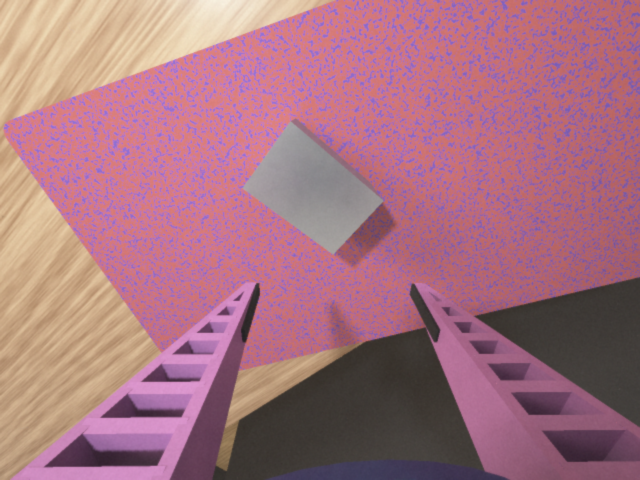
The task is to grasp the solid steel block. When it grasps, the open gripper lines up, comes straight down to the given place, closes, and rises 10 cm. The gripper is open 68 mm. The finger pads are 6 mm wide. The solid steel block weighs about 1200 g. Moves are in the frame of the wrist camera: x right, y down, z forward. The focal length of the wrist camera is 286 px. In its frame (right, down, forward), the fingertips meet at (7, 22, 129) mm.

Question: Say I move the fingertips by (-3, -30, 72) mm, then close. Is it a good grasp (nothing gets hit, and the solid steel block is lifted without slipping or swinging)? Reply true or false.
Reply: false
